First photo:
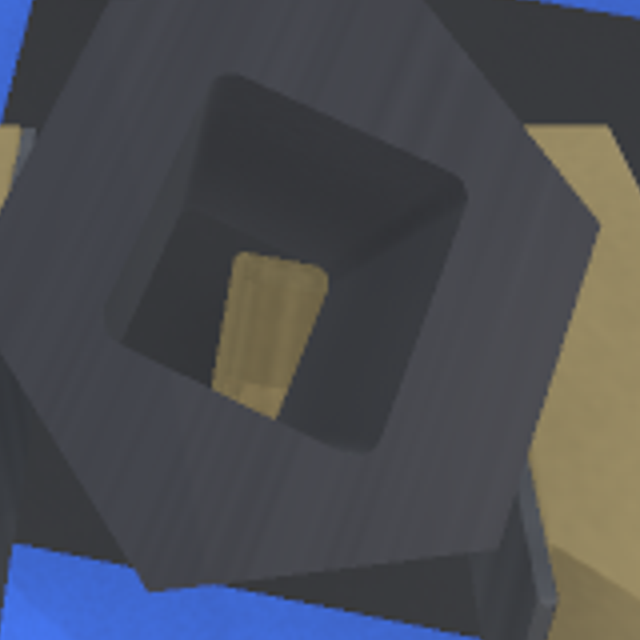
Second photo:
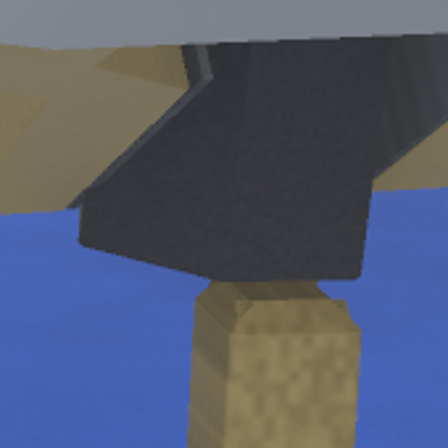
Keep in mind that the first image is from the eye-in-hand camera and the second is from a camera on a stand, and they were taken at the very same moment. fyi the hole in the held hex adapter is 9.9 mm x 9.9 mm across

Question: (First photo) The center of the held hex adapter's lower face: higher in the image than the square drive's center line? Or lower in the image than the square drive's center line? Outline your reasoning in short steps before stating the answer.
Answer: Leading end at x=224, y=317, square drive at x=298, y=340
Gap along the axis ≈ 3.0 mm
Pushed straight on, it lands at x=225, y=321
Its miss has a component of 18.8 px up in the image
Scale that way ≈ 17.28 px/mm
Offset = 18.8 / 17.28 = 1.1 mm
Answer: Higher

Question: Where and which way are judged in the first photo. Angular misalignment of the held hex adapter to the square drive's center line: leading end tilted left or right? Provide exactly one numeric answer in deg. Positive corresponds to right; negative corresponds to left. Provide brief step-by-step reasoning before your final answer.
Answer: Leading end at x=224, y=317
30 mm back along its center line: x=282, y=261
If it were straight, that would be at x=220, y=254
The difference has a component of 62.2 px right
At about 28.02 px/mm, that's 62.2 / 28.02 = 2.2 mm
Its rear end leans asin(2.2 / 30) = 4° that way, so its leading end points left
Answer: -4

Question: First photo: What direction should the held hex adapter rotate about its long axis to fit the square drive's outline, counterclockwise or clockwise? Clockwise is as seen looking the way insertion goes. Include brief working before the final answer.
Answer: Across its leading end, its midline runs from x=79, y=248 to x=373, y=389
Matched to the square drive, that would run from x=66, y=286 to x=383, y=348
So it's rolled about 14° clockwise
Answer: Counterclockwise
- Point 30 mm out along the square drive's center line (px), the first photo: x=339, y=294
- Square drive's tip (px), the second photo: x=278, y=288
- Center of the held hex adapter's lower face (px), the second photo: x=215, y=245
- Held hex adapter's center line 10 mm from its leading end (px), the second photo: x=233, y=103
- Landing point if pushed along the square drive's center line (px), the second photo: x=213, y=288
